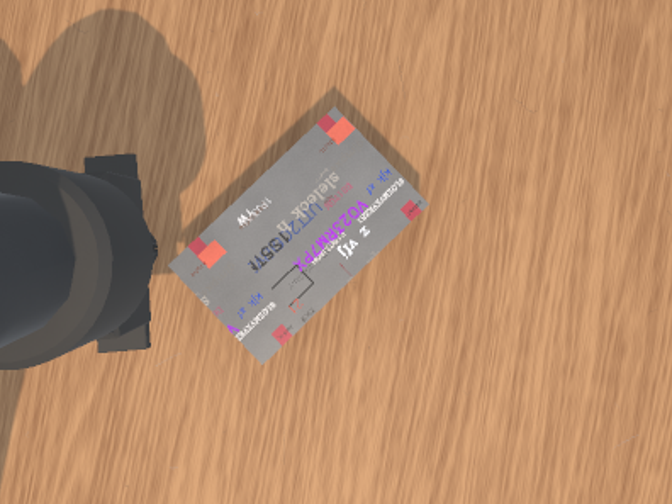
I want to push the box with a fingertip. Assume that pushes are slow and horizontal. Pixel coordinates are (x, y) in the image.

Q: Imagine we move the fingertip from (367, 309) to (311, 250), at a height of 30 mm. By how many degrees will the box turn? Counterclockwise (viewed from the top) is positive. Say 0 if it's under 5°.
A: 0
